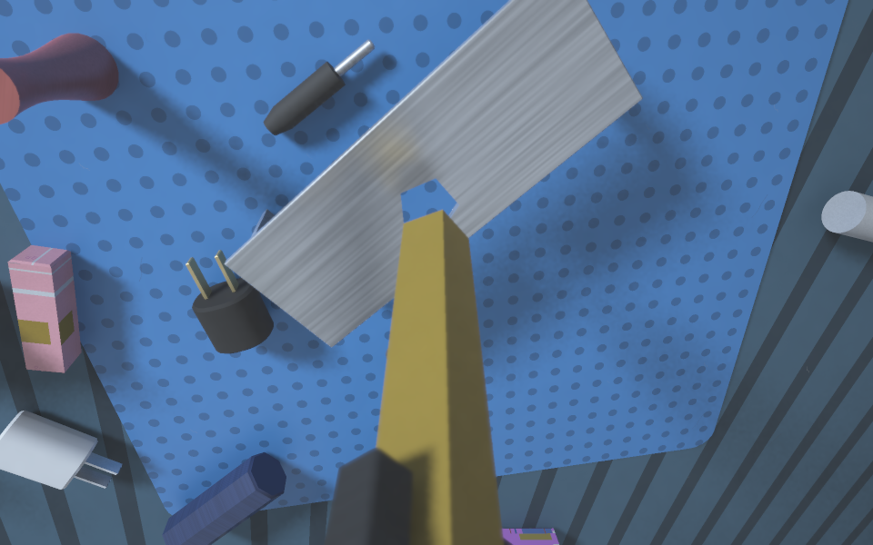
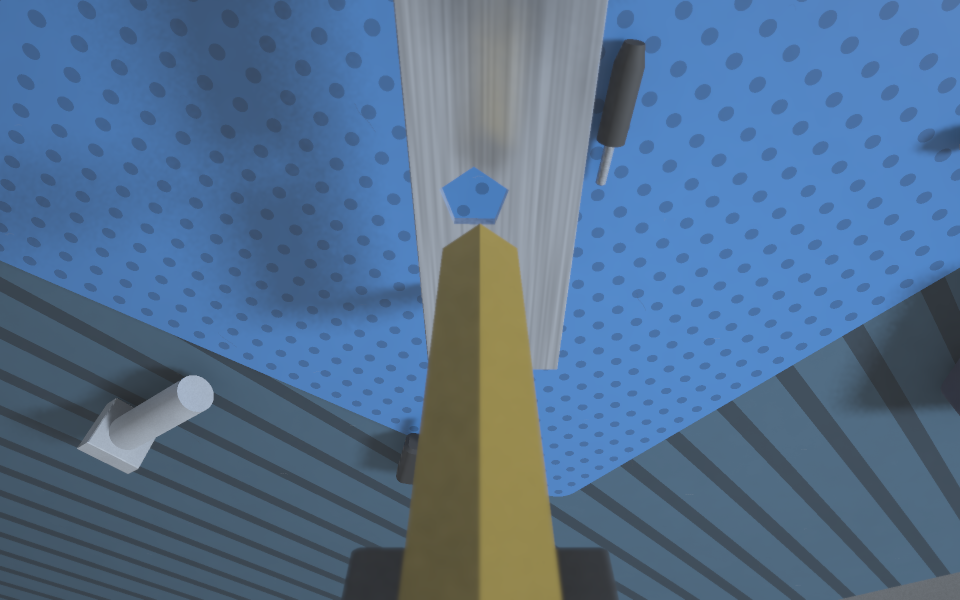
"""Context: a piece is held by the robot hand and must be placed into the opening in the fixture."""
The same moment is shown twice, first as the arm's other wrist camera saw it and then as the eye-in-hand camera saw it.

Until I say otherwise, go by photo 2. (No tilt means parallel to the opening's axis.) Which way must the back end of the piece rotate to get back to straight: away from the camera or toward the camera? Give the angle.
Away from the camera, 8°

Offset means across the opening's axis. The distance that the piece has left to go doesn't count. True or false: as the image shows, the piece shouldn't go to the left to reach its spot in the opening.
False
